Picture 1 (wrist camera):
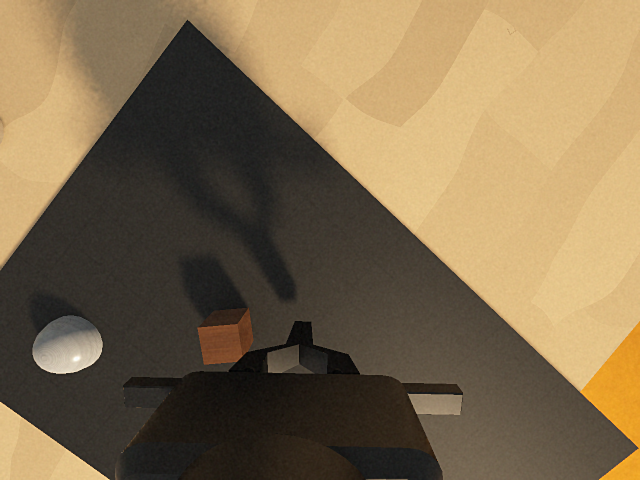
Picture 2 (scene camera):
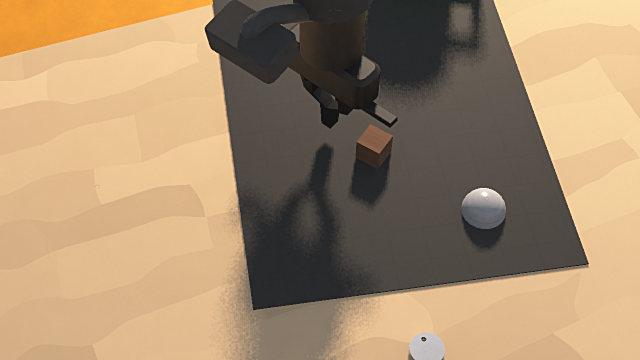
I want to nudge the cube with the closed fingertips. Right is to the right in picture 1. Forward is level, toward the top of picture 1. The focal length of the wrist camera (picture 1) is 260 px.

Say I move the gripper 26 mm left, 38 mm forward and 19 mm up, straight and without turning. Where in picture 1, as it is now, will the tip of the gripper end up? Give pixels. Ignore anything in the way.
(249, 278)

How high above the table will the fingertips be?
31 mm

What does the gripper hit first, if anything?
Nothing

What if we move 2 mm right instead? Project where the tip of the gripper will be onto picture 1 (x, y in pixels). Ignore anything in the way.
(306, 329)
